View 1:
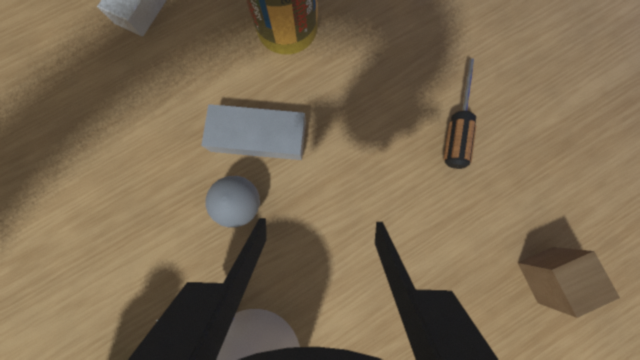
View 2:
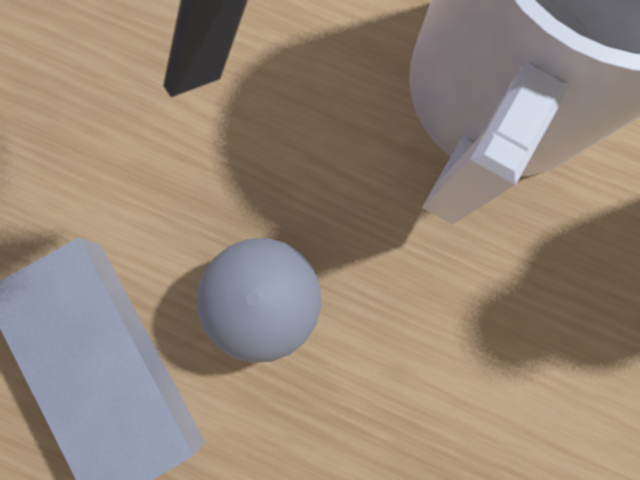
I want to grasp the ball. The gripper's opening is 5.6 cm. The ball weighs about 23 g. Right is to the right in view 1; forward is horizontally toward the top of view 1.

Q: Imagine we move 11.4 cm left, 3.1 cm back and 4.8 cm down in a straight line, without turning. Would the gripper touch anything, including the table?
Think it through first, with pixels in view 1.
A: Path of the gripper's tip: (320, 230) to (151, 275)
Height above the table: 9.8 cm to 5.0 cm
After 11.4 cm, a finger hits the mug at (181, 324).
Answer: Yes.
